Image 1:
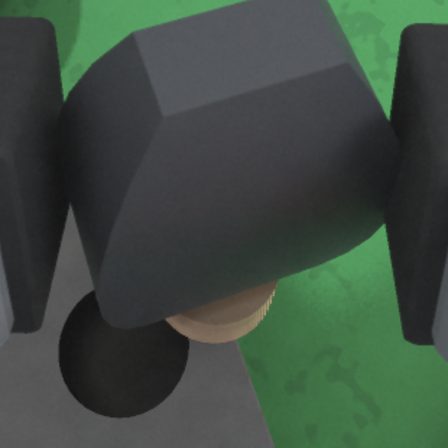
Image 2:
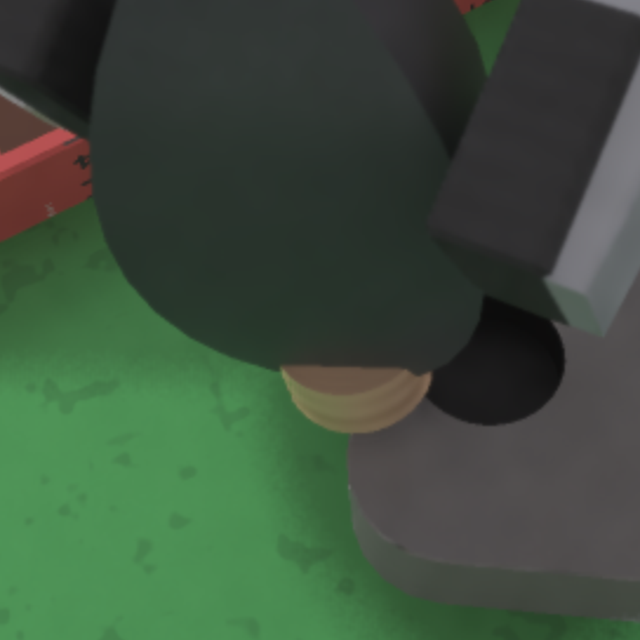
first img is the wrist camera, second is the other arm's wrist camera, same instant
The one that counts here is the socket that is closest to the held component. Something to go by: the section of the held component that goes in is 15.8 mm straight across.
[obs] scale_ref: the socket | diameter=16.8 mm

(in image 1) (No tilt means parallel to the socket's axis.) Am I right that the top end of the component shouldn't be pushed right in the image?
Yes
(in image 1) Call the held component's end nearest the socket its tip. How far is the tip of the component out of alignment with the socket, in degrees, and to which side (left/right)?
5 degrees, left
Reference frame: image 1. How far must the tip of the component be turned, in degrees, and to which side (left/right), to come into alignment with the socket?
5 degrees, right
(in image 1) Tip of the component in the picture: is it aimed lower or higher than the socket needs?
lower
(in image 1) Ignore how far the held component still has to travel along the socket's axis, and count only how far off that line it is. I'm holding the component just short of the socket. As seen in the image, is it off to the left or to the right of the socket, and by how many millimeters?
To the right, 11.5 mm
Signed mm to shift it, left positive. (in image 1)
11.5 mm
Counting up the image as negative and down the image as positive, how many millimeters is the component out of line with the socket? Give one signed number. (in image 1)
-7.7 mm
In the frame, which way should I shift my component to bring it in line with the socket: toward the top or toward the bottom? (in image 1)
bottom
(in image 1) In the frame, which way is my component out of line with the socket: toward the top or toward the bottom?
top
